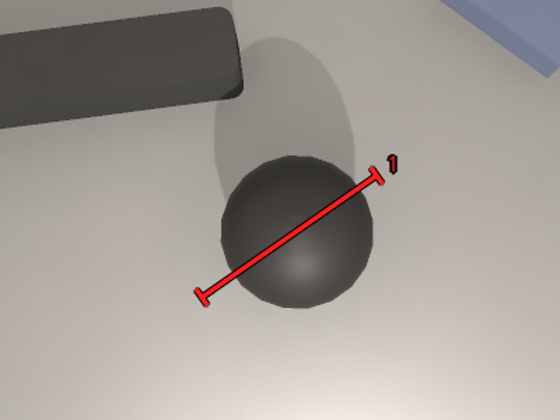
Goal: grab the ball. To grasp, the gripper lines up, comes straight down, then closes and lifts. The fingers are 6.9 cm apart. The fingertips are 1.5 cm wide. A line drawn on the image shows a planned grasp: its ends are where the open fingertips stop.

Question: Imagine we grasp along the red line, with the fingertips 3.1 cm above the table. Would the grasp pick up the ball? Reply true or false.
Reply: true
